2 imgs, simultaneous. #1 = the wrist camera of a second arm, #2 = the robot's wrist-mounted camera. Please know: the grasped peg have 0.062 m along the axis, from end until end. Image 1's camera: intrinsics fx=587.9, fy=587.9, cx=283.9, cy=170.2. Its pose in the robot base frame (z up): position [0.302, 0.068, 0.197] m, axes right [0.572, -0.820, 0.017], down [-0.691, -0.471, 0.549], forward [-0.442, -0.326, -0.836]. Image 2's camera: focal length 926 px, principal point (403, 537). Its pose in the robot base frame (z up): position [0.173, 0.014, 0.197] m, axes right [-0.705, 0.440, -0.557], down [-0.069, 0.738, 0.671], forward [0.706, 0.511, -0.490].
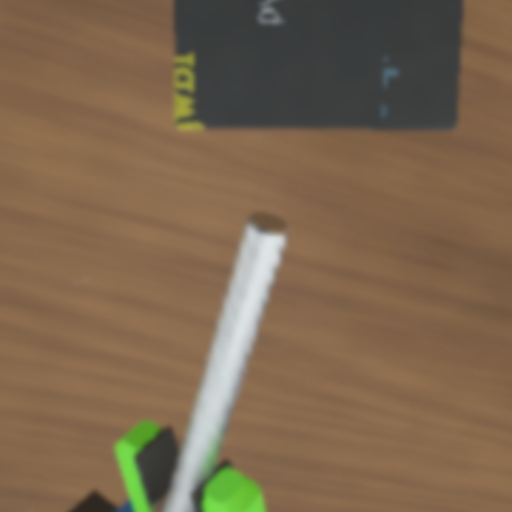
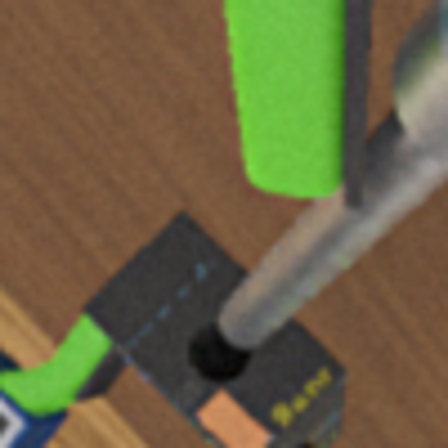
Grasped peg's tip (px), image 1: (268, 221)
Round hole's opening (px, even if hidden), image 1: (293, 124)
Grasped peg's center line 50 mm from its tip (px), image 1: (186, 497)
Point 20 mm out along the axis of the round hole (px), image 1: (291, 285)
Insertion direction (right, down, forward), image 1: [0.01, -0.99, -0.15]
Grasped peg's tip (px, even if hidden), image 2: (243, 323)
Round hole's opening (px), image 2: (220, 351)
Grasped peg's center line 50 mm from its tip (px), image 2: (430, 133)
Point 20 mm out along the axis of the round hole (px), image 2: (199, 307)
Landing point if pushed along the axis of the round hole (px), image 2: (252, 349)
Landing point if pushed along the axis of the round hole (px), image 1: (269, 122)
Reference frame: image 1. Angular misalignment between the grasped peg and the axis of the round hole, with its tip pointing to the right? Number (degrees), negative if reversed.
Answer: 15
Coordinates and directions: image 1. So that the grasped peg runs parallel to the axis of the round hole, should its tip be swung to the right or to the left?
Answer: Left
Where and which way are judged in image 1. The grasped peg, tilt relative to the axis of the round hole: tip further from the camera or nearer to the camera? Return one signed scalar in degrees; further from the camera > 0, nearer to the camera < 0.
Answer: -13
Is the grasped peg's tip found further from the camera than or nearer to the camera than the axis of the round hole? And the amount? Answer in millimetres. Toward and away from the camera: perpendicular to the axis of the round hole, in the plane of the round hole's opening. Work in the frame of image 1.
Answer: Further, 2.9 mm
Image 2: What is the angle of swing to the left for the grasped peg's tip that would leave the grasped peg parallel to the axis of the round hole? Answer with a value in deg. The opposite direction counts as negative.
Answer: -19
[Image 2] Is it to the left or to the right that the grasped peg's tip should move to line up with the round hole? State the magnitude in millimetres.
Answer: Left, 4.1 mm
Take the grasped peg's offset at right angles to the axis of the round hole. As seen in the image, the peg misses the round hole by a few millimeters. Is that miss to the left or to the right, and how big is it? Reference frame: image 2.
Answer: To the right, 4.1 mm
